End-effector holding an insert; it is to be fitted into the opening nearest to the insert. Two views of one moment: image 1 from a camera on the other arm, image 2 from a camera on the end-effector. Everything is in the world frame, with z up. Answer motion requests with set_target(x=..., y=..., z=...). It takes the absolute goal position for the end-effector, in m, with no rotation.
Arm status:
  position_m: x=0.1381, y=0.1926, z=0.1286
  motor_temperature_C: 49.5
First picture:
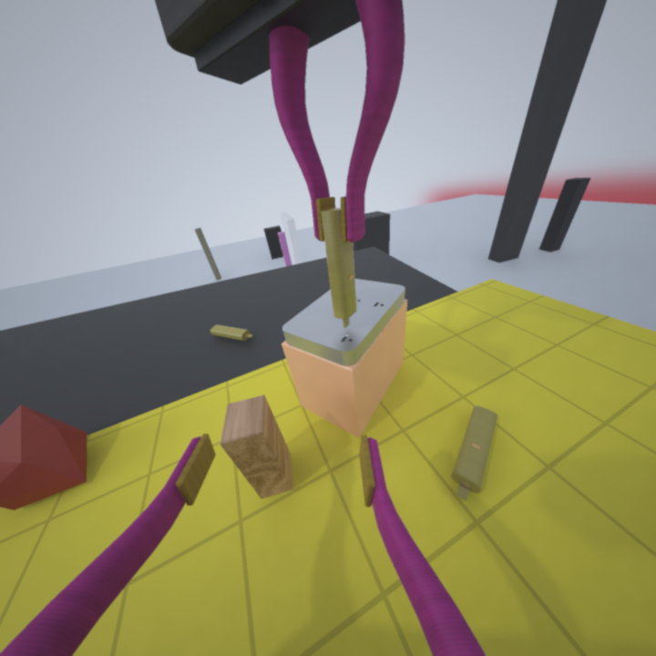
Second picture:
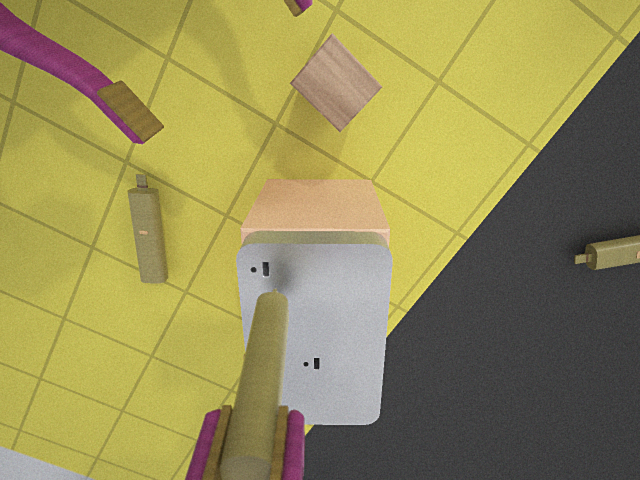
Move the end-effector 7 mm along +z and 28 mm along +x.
set_target(x=0.1661, y=0.1926, z=0.1356)
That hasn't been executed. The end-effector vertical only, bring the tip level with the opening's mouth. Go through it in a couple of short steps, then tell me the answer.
Now at x=0.1381, y=0.1926, z=0.1286
Move by x=0.0000, y=0.0000, z=-0.0023
x: 0.1381 + 0.0000 = 0.1381
y: 0.1926 + 0.0000 = 0.1926
z: 0.1286 - 0.0023 = 0.1263
So: set_target(x=0.1381, y=0.1926, z=0.1263)
